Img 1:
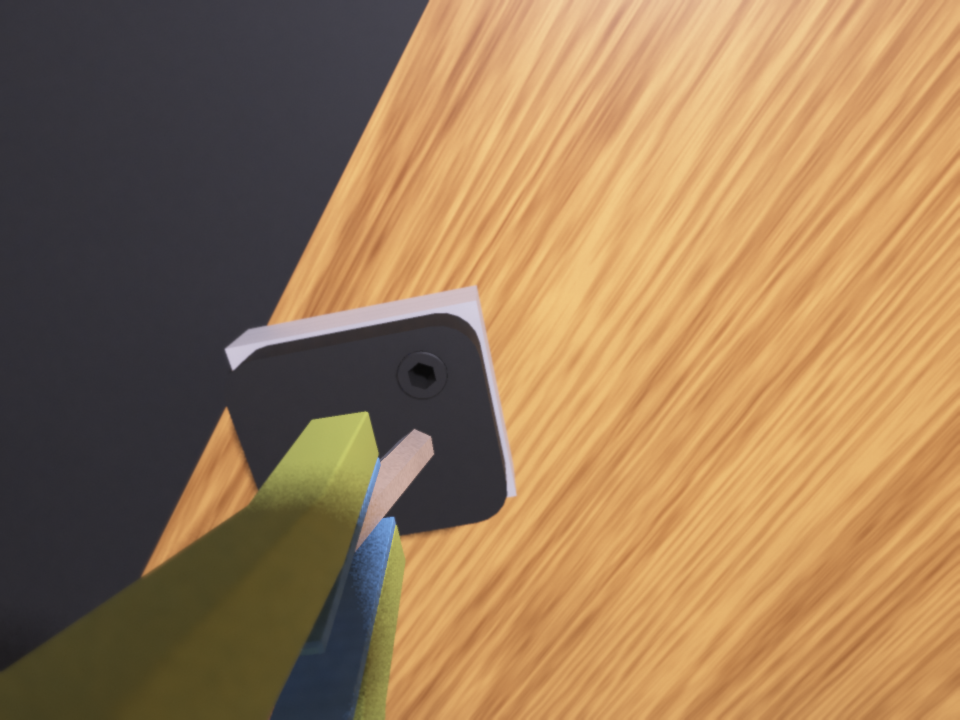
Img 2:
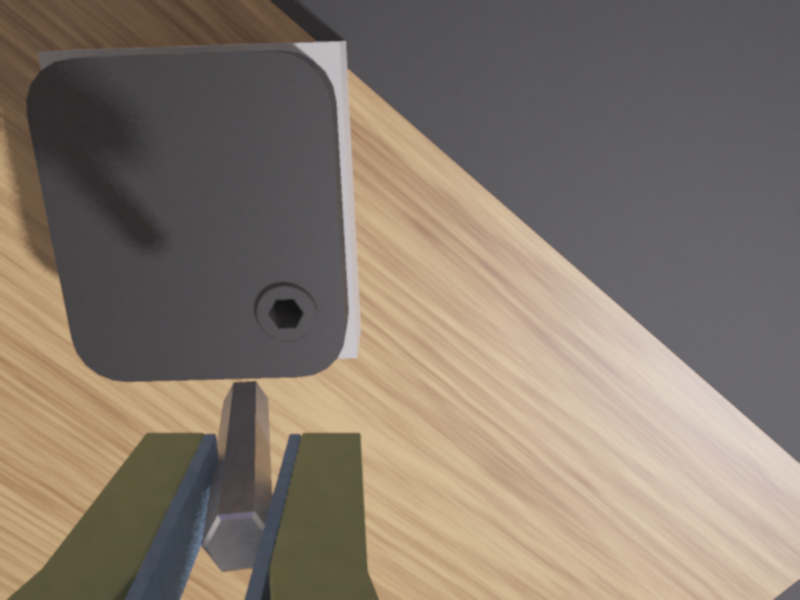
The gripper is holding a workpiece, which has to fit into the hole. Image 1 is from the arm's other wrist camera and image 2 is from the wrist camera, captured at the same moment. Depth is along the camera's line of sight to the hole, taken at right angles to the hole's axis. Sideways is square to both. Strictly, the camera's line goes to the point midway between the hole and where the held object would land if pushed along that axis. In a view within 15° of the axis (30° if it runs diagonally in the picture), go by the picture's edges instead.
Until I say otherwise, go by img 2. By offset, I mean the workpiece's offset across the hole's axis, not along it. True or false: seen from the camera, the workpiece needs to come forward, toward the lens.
True
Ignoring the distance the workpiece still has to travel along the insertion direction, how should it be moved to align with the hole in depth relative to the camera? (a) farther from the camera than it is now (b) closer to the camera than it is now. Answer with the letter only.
b
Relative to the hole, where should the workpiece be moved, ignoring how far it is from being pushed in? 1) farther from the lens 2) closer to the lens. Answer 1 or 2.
2
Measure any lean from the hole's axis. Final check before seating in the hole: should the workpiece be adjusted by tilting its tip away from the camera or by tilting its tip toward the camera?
It should be adjusted by tilting its tip 13° toward the camera.
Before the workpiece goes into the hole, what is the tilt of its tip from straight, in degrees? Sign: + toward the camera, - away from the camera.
-13°
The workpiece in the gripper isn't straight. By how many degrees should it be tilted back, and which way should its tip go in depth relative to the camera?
13°, tip toward the camera
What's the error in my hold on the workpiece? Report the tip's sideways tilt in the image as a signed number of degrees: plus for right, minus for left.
-6°
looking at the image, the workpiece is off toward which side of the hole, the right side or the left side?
the left side
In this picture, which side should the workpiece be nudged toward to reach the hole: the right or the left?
It should be nudged toward the right.
